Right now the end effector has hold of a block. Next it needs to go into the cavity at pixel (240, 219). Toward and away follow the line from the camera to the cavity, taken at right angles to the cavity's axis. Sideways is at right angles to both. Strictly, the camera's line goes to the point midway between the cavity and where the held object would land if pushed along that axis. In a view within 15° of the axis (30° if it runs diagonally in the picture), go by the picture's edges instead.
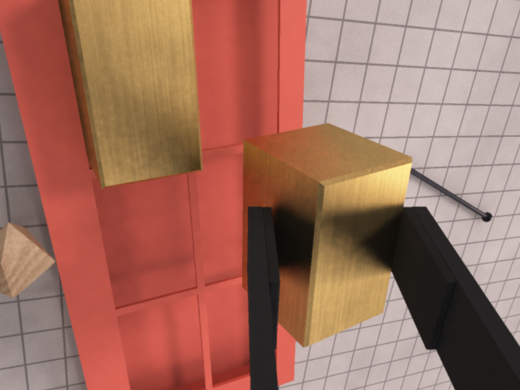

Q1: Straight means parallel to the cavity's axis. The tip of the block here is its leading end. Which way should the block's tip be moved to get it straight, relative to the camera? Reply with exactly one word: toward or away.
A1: away
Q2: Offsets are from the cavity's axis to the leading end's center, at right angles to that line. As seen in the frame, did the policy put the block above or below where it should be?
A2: Above
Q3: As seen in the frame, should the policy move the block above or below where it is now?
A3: Below
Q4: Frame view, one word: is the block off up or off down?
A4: up
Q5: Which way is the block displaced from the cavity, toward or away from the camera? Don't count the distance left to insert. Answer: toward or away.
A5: toward
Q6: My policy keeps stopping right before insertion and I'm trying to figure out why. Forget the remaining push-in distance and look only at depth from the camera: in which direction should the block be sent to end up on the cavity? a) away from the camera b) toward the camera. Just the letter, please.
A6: a
